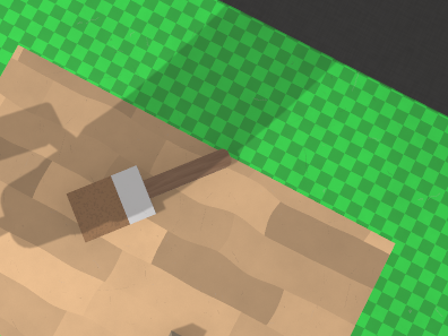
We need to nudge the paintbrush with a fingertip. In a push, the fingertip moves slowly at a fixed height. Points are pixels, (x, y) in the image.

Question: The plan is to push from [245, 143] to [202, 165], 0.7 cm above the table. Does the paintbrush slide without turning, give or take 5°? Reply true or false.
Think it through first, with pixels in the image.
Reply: In the image, it goes mostly left.
The center of mass is at [139, 192].
The push's line passes through the center of mass.
Pushing left, through the center of mass, slides it with almost no turn.
Answer: true
